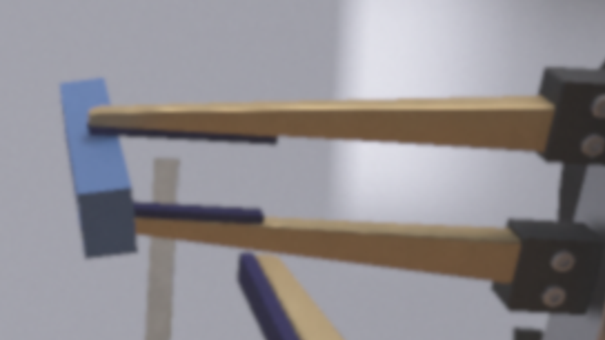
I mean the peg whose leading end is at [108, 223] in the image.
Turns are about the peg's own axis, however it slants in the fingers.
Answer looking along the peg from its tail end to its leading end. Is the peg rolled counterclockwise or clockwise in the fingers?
Clockwise
